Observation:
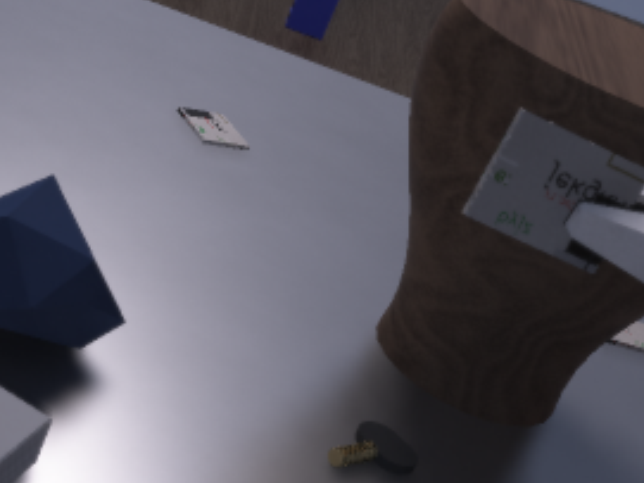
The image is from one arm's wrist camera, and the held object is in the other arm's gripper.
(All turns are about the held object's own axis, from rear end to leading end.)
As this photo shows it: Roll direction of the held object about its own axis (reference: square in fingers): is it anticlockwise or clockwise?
anticlockwise

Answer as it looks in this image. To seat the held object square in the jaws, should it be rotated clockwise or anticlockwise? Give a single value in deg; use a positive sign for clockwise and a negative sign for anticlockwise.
+22

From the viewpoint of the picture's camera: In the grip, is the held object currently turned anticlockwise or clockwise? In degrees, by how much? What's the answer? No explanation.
anticlockwise, 22°

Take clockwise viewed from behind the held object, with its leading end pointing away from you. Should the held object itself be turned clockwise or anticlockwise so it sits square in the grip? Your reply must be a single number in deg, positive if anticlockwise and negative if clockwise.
+22
